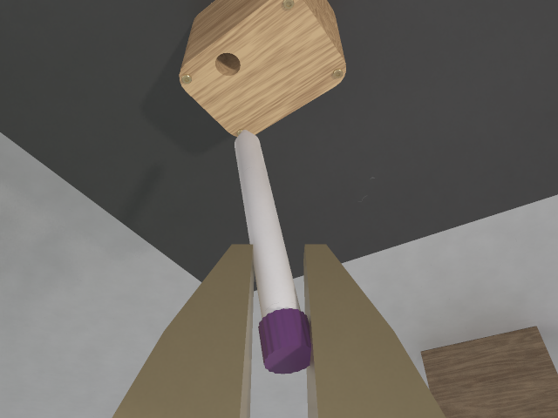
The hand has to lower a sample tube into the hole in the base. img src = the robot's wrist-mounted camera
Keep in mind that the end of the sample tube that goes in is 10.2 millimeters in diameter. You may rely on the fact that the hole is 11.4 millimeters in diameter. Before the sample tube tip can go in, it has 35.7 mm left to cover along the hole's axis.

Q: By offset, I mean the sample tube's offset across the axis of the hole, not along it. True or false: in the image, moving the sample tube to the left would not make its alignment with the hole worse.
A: True

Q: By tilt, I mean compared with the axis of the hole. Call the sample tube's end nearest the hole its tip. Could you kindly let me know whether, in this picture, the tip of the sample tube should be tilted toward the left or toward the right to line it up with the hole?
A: The tip should be tilted toward the right.

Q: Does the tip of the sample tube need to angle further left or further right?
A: Further right

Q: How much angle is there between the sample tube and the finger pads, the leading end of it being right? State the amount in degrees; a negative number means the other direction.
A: -9

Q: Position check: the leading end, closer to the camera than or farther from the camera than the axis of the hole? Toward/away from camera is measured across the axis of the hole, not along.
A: Farther

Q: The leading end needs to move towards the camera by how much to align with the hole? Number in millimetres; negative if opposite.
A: +8.8

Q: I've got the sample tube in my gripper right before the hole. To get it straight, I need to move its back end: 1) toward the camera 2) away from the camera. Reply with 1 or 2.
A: 2

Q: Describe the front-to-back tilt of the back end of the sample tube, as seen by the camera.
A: Leaning toward the camera
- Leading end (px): (244, 132)
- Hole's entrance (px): (227, 64)
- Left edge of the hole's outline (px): (215, 62)
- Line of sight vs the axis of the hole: 30 deg
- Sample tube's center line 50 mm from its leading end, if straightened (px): (238, 225)
